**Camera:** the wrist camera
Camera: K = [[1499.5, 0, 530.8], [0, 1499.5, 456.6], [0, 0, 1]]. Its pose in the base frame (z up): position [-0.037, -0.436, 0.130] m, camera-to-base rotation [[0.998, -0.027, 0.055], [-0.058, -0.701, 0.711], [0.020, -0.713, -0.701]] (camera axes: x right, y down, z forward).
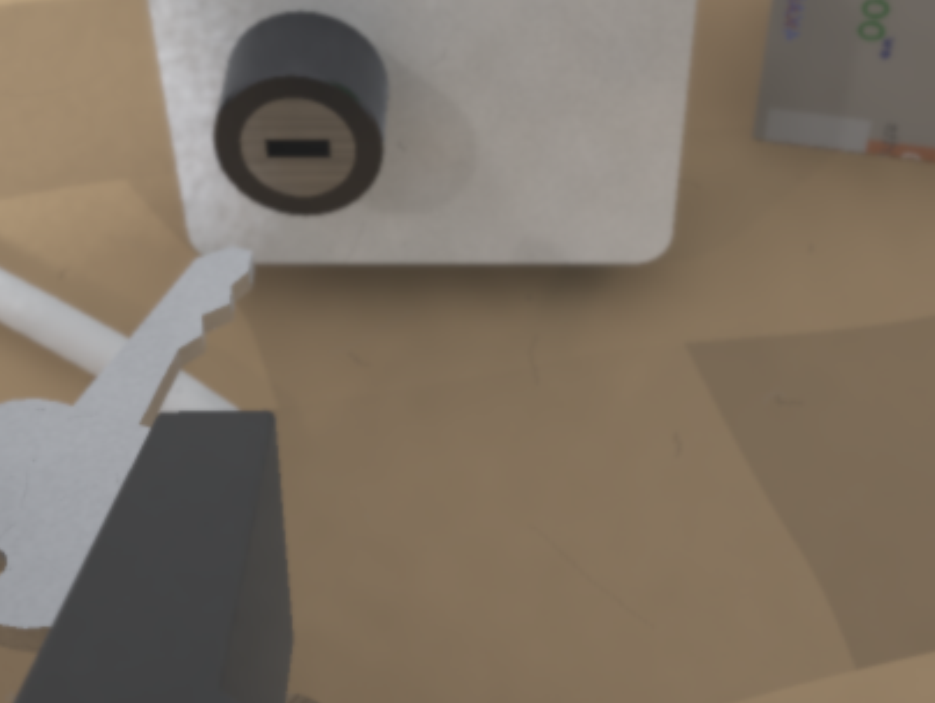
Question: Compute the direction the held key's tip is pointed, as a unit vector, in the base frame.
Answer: [0.40, 0.92, 0.03]

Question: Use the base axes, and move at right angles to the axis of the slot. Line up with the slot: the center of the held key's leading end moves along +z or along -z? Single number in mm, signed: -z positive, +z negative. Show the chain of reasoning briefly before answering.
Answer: Move right ≈ 3.8 mm, along [0.97, -0.03, -0.23]
Move to the far side ≈ 2.3 mm, along [-0.23, 0.01, -0.97]
z: 3.8 × -0.23 + 2.3 × -0.97 = -3.1 mm
Final answer: 3.1

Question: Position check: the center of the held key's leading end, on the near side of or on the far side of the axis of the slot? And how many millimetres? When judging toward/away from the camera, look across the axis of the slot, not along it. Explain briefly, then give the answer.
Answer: Tip at (243, 257), slot at (298, 148)
Gap along the axis ≈ 25.0 mm
Pushed straight in, it lands at (267, 124)
Its miss has a component of 17.3 px to the near side
Scale that way ≈ 7.41 px/mm
Offset = 17.3 / 7.41 = 2.3 mm
Final answer: near side, 2.3 mm

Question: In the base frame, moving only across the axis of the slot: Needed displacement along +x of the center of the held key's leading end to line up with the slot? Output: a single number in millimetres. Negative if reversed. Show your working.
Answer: Move right ≈ 3.8 mm, along [0.97, -0.03, -0.23]
Move to the far side ≈ 2.3 mm, along [-0.23, 0.01, -0.97]
x: 3.8 × 0.97 + 2.3 × -0.23 = 3.2 mm
Final answer: 3.2

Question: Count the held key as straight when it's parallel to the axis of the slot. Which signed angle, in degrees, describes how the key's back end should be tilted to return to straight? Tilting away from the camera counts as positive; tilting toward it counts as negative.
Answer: -7°

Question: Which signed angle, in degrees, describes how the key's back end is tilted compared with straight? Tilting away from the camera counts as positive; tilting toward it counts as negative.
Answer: +7°

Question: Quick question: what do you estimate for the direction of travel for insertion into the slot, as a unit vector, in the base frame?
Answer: [0.03, 1.00, 0.00]

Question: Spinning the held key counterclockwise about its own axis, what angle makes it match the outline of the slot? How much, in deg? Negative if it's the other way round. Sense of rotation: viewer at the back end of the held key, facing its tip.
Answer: -1

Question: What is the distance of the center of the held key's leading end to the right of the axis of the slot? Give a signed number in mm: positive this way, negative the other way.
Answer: -3.8

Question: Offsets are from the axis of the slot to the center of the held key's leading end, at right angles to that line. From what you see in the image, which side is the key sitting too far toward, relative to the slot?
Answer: The left

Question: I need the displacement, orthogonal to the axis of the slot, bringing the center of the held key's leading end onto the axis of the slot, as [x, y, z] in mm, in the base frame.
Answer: [3.2, -0.1, -3.2]

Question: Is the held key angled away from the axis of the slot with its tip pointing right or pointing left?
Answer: right

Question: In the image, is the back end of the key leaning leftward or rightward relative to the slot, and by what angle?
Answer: Leftward, 21°
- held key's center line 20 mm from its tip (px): (142, 383)
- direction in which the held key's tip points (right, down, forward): [0.35, -0.68, 0.65]
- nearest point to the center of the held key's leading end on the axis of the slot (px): (277, 282)
